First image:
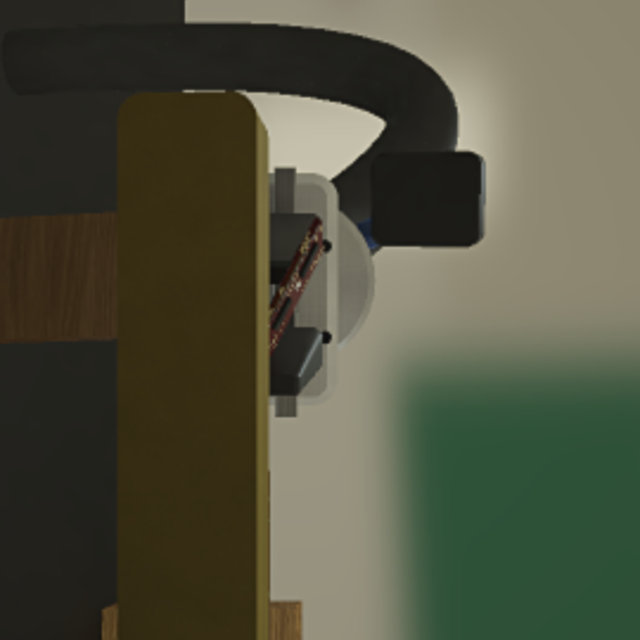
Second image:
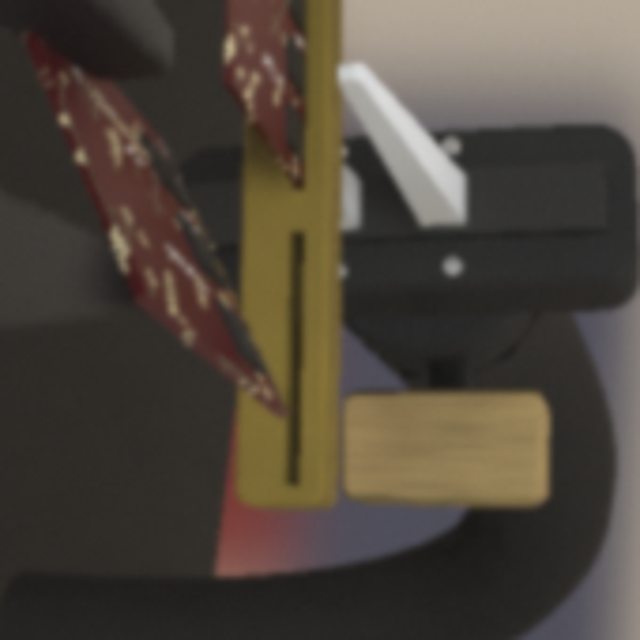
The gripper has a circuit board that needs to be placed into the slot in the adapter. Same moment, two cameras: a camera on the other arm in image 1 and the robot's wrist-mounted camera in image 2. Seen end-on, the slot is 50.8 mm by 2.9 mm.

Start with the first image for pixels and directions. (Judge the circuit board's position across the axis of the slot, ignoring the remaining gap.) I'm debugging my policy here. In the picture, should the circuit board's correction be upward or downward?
Upward
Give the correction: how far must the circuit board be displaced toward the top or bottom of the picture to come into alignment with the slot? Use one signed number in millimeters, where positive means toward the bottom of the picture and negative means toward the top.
-2.7 mm
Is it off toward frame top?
No
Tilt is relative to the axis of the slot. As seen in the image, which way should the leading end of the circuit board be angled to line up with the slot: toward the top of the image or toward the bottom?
bottom
